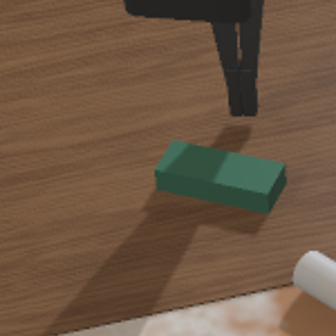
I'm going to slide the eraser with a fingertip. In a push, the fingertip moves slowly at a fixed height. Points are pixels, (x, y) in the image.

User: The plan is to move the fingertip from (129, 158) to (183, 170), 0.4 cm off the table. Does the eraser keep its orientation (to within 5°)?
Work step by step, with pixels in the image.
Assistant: In the image, it goes mostly right.
The center of mass is at (220, 176).
The push's line passes through the center of mass.
Pushing right, through the center of mass, slides it with almost no turn.
Answer: Yes.
